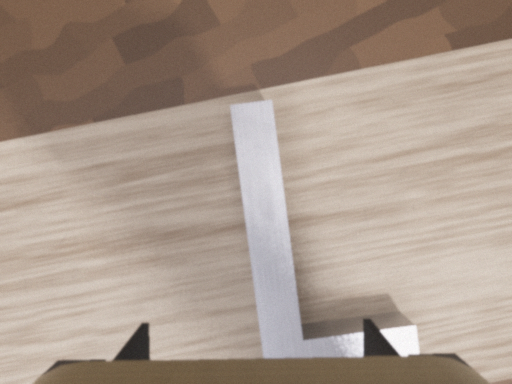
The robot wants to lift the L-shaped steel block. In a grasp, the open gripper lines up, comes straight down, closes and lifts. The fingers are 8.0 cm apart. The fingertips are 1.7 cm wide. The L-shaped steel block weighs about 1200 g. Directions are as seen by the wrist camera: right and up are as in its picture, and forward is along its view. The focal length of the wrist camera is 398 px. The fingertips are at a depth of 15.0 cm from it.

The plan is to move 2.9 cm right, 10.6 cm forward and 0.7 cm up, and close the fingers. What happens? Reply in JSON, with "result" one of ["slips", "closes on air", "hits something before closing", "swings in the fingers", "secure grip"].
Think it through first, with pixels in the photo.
Open fingertips: [238, 269] and [363, 267]
Their height above the table: 0.7 cm
Way in: clear.
The fingers overlap it by 1.9 cm from their tips.
Width at the pads: 2.5 cm
Once gripped, the pads press on it head-on.
Weight: about 1200 g
Center of mass: [294, 270], 1.3 cm horizontally from the middle of where it's gripped
The pads can hold that.
Answer: {"result": "secure grip"}
